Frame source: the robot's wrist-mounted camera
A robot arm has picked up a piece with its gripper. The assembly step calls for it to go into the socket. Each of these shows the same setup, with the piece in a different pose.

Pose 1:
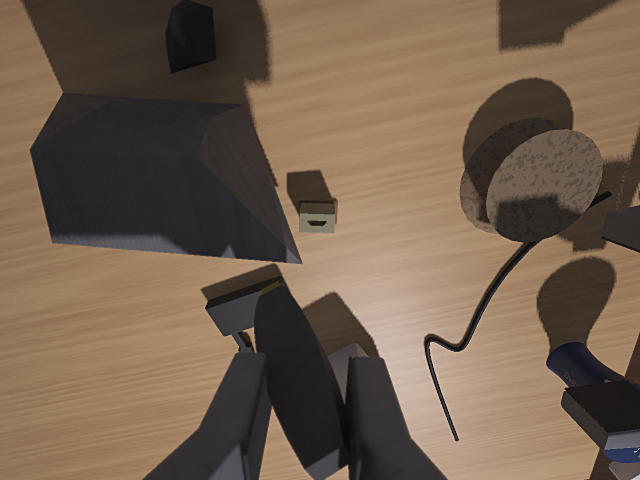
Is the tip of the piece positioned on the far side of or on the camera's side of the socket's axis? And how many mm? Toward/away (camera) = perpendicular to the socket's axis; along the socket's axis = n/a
25 mm to the far side
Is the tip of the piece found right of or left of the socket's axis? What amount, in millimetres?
13 mm left
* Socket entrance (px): (316, 223)
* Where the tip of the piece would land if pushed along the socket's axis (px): (277, 266)
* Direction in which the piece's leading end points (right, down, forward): [-0.33, -0.43, 0.84]

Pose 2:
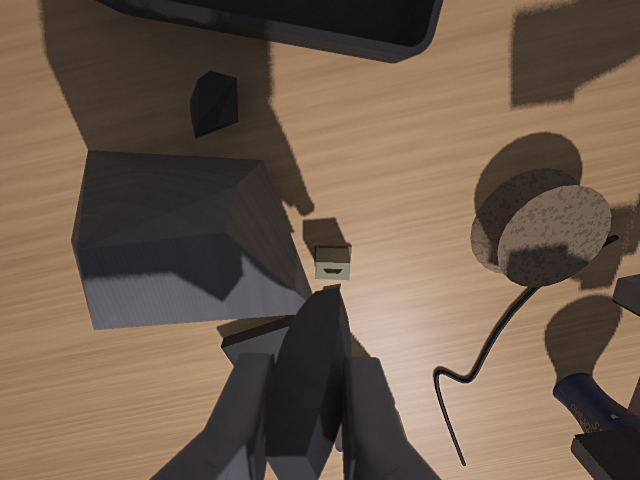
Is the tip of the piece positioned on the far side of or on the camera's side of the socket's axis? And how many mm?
2 mm to the far side
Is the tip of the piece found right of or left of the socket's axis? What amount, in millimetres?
0 mm
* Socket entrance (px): (332, 271)
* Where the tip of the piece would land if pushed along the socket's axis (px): (332, 275)
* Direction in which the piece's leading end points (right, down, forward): [0.16, -0.42, 0.89]

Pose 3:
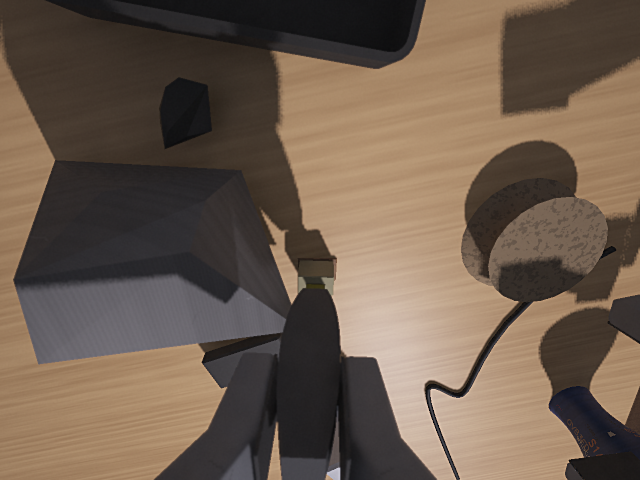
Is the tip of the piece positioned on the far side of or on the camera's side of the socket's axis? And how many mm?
0 mm
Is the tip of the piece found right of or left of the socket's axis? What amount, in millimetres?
0 mm
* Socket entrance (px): (315, 286)
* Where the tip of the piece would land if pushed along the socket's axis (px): (315, 286)
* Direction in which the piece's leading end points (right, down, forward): [0.02, -0.42, 0.91]

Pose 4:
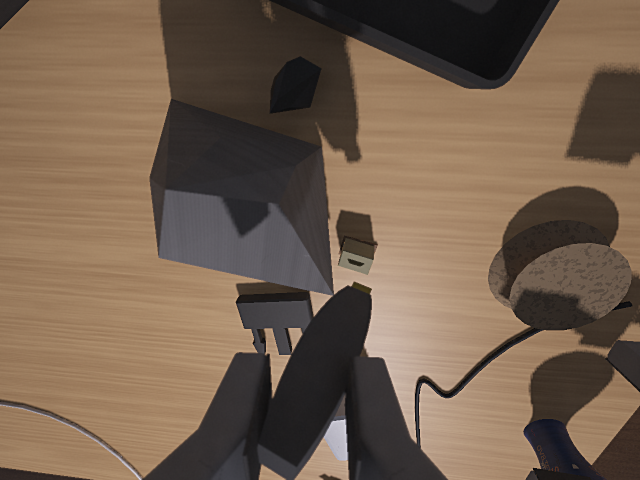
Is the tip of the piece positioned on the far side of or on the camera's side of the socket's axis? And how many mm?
2 mm to the camera's side
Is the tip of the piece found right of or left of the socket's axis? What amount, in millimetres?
4 mm right
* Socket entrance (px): (355, 262)
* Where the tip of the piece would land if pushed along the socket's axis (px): (365, 259)
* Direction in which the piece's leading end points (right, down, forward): [0.39, -0.43, 0.81]

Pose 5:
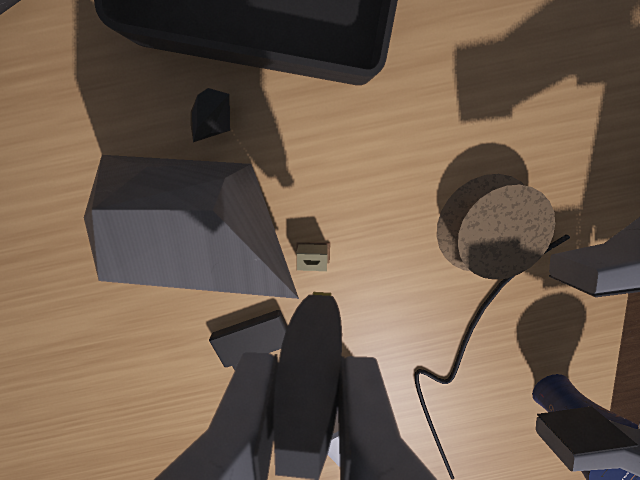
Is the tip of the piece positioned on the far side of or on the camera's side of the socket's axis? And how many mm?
4 mm to the far side
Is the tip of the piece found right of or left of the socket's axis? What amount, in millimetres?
6 mm right
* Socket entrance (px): (311, 262)
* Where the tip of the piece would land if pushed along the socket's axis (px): (322, 271)
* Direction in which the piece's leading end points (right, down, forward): [0.08, -0.35, 0.93]

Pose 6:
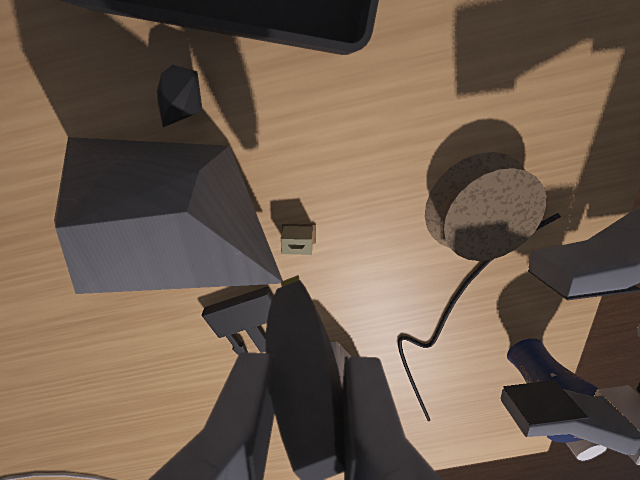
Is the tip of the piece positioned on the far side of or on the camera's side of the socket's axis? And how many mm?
0 mm
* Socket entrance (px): (296, 246)
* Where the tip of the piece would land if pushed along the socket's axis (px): (296, 247)
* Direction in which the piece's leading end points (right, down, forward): [-0.18, -0.48, 0.86]

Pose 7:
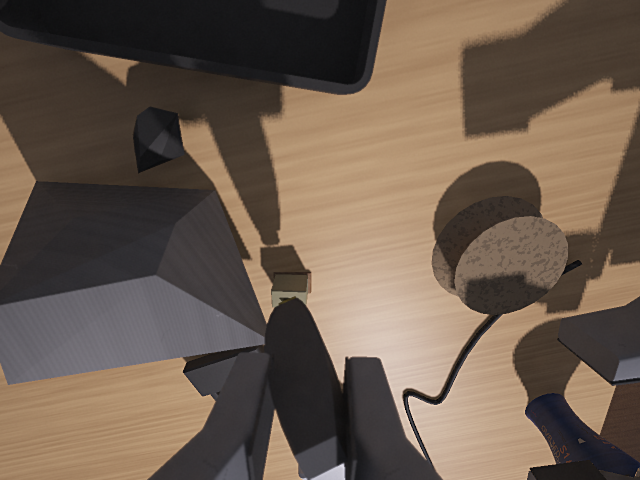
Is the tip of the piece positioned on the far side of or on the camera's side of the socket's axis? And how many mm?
2 mm to the camera's side
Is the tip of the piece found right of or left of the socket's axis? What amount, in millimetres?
0 mm
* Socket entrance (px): (288, 300)
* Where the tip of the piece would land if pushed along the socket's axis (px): (288, 296)
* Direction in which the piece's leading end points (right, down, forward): [-0.20, -0.28, 0.94]

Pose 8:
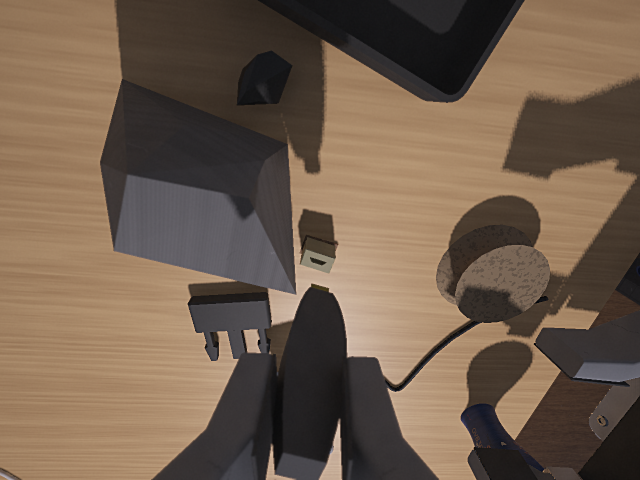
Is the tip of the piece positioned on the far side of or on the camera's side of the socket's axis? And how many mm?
1 mm to the far side
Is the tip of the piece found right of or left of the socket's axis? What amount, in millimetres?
2 mm right
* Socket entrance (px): (317, 261)
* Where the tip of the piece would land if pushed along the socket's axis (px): (320, 263)
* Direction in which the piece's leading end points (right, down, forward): [0.06, -0.41, 0.91]
